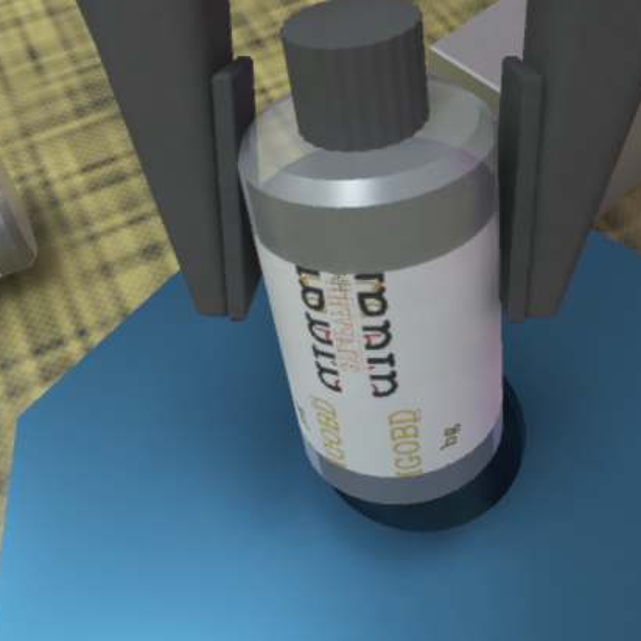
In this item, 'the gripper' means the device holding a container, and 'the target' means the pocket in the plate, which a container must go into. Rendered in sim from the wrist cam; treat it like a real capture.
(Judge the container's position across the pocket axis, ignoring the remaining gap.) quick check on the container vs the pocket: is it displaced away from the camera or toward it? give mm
toward the camera, 5.3 mm
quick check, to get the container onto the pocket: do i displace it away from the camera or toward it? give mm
away from the camera, 5.3 mm
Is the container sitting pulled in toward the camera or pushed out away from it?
Pulled in toward the camera, 5.3 mm.
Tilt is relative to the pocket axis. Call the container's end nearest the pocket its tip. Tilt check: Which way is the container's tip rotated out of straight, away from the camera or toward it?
The tip is rotated 16.1° toward the camera.
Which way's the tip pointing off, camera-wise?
Toward the camera.
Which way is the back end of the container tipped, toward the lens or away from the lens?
Away from the lens
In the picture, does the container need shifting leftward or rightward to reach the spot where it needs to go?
It needs shifting rightward.
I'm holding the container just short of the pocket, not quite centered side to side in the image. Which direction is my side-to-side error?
Leftward.
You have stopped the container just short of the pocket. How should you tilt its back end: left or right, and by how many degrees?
Right, 7.9°
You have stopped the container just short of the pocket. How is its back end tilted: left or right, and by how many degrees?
Left, 7.9°
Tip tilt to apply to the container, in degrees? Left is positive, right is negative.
+7.9°
